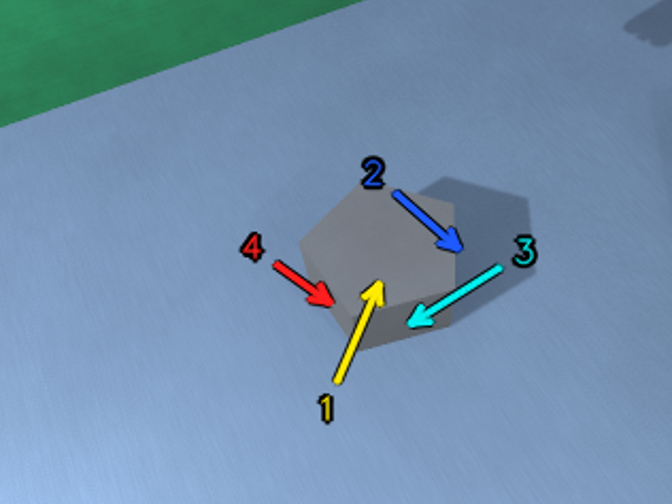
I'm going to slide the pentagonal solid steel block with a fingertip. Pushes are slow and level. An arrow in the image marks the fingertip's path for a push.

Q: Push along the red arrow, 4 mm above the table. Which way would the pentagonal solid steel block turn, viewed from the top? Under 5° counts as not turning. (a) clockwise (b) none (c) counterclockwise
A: c
